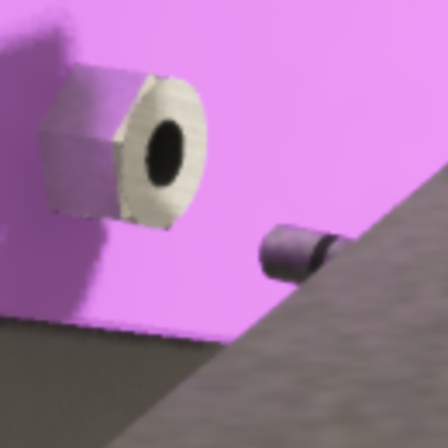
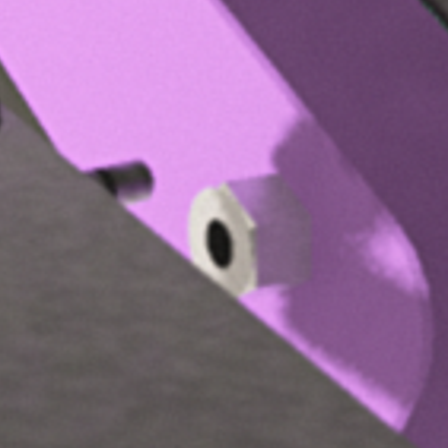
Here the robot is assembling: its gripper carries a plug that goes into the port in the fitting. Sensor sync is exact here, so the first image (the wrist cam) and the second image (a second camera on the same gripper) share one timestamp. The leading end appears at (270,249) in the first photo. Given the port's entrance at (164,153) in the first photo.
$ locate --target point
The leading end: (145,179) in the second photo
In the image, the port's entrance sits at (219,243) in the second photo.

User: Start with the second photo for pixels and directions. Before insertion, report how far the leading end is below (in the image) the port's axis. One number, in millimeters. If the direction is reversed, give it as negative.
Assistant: -6.1
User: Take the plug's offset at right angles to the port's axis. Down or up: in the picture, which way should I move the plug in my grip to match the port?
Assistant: down
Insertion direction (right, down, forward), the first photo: [-0.91, -0.12, 0.39]
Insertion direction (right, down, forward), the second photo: [0.91, -0.12, 0.39]
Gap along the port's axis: 6.1 mm
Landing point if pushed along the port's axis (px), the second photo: (210,168)
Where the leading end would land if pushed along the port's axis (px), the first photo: (186,235)
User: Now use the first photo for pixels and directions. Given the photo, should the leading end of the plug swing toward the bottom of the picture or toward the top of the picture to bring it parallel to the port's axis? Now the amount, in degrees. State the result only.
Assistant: 3 deg down
